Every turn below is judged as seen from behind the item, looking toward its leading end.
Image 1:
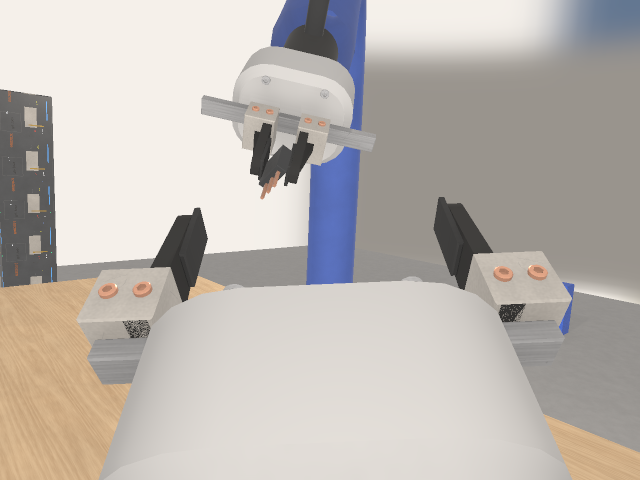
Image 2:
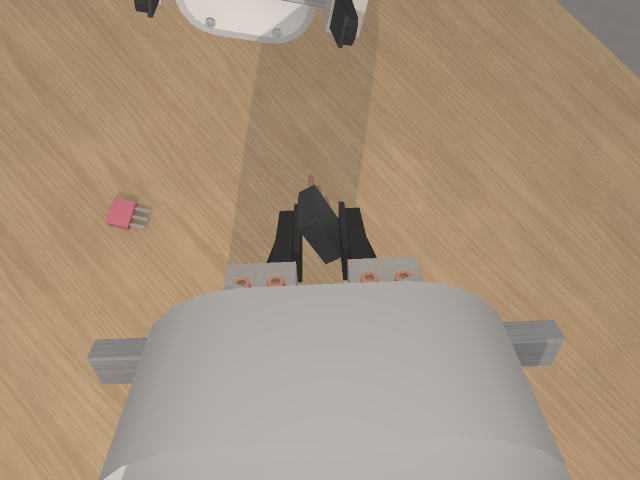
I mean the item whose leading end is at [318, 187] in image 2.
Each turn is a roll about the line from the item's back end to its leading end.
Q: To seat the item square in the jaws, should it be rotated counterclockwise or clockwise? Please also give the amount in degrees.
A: 28.4 degrees clockwise
